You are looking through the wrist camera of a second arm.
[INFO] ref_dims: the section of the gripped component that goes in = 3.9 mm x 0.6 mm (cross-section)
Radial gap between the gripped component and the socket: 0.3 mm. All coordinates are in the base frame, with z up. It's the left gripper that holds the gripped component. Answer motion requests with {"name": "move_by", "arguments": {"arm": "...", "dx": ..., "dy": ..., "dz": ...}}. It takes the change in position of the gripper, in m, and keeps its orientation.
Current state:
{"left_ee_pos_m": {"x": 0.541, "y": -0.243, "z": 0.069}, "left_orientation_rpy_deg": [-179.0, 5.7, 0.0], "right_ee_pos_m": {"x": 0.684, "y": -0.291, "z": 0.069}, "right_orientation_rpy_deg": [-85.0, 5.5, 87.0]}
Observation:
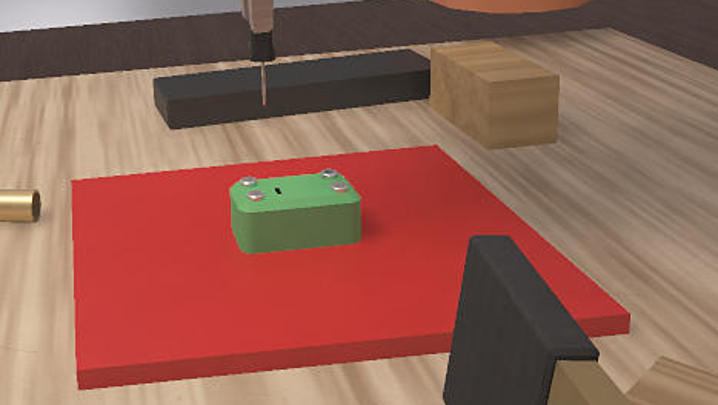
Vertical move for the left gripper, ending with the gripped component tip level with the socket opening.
{"name": "move_by", "arguments": {"arm": "left", "dx": 0.000, "dy": 0.000, "dz": -0.026}}
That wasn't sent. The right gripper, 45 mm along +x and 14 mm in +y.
{"name": "move_by", "arguments": {"arm": "right", "dx": 0.045, "dy": 0.014, "dz": 0.000}}
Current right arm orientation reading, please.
[-85.0, 5.5, 87.0]
